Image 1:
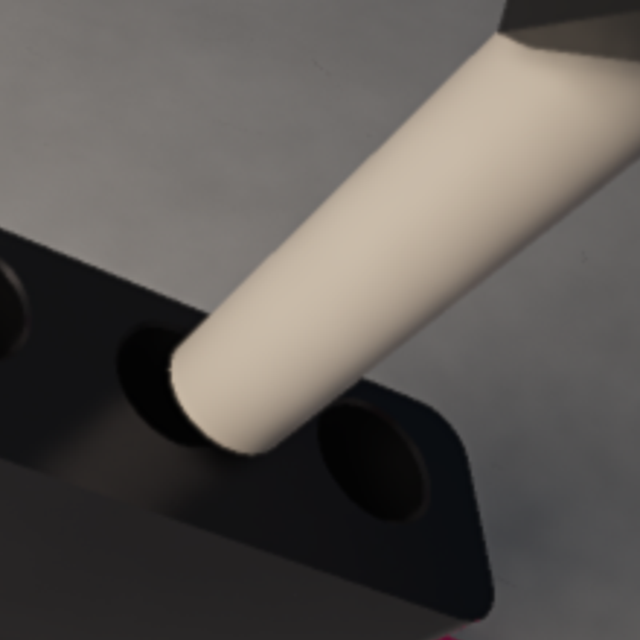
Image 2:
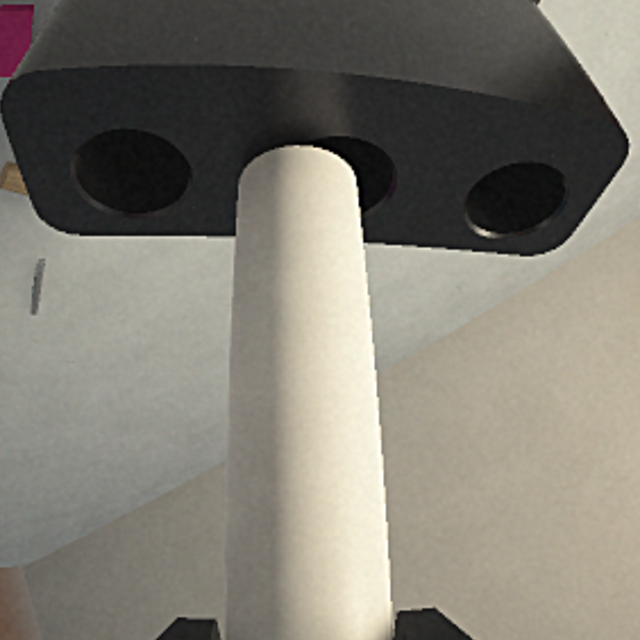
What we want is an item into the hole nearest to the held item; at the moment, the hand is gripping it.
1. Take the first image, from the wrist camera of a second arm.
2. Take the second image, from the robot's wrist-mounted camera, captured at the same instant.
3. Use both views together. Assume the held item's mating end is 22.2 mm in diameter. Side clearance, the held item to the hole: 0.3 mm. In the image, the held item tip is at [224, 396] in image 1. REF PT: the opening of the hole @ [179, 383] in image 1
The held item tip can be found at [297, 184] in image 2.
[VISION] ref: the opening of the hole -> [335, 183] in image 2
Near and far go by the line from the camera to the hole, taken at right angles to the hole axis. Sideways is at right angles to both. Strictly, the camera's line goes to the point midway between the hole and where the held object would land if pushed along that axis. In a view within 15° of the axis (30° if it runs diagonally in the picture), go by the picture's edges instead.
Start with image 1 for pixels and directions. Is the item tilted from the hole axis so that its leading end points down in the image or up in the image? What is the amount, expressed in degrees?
Down, 1°
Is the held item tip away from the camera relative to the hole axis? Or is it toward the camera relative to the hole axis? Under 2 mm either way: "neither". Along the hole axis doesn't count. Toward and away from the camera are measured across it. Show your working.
Image 1: leading end at [224, 396], hole at [179, 383]
Image 2: leading end at [297, 184], hole at [335, 183]
Let g be the gap along the axis, d the offset away from image 1's camera, and s the offset downward in image 1
s ≈ 6.5 mm
In image 1 it looks 3.9 mm out along the axis: 0.74 g + 0.68 d - 0.02 s = 3.9
In image 2 it looks -7.1 mm across the axis (right is positive): -0.78 d - 0.63 s = -7.1
Solving: g = 1.9 mm, d = 3.9 mm
So: Away
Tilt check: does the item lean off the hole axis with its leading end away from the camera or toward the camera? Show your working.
Leading end at [224, 396]
50 mm back along its center line: [444, 202]
If it were straight, that would be at [443, 210]
The difference has a component of 6.3 px away from the camera
At about 3.67 px/mm, that's 6.3 / 3.67 = 1.7 mm
Its back end leans asin(1.7 / 50) = 2° that way, so its leading end points toward the camera
So: Toward
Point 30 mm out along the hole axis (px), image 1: [292, 279]
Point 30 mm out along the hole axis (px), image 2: [348, 313]
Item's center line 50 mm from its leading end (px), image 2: [303, 444]
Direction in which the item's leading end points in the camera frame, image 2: [-0.03, -0.90, 0.44]
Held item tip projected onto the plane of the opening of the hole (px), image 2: [297, 178]
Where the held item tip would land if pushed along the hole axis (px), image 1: [218, 402]
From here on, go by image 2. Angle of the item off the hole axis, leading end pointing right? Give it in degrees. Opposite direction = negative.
1
